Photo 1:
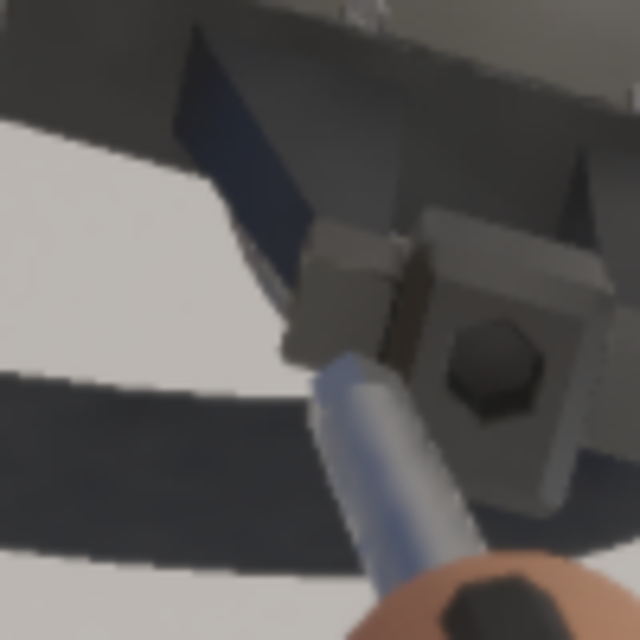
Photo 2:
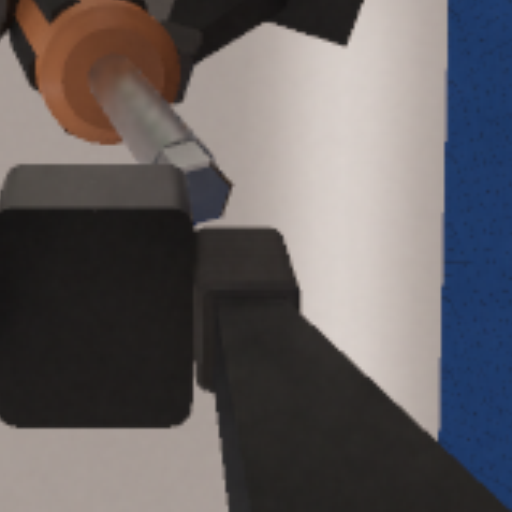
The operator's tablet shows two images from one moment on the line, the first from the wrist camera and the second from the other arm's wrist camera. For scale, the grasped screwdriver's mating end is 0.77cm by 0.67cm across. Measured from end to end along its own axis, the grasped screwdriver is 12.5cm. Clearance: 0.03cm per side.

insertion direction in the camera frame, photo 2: [0.00, 0.33, -0.94]
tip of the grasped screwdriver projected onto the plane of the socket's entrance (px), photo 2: (209, 250)
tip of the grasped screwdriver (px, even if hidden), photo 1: (354, 399)
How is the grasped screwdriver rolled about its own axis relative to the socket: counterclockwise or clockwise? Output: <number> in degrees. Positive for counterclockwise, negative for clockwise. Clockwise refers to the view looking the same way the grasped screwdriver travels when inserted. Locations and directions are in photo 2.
17
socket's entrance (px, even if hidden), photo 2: (97, 246)
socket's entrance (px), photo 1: (493, 373)
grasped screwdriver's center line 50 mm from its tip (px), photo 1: (450, 616)
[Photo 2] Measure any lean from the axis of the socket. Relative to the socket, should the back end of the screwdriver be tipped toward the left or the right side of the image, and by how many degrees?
Toward the right side, 9 degrees
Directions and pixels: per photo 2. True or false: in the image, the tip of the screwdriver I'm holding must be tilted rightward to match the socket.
False
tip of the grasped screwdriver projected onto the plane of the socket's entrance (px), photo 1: (362, 341)
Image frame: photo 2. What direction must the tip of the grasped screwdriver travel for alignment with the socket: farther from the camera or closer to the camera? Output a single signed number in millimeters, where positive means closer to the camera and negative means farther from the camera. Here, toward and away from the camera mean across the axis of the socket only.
1
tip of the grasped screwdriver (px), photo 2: (200, 194)
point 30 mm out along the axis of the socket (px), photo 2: (103, 170)
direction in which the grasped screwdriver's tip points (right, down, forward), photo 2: [0.15, 0.33, -0.93]
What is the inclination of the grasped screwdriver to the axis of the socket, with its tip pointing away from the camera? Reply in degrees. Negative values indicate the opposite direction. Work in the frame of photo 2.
0
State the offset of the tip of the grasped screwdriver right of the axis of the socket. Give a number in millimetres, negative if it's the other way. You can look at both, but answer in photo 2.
11
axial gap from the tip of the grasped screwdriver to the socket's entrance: 21 mm
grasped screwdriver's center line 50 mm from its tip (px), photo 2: (131, 102)
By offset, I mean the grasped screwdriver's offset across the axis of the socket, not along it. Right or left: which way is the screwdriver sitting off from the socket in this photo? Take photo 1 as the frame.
left
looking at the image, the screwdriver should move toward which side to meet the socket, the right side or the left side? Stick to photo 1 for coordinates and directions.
the right side
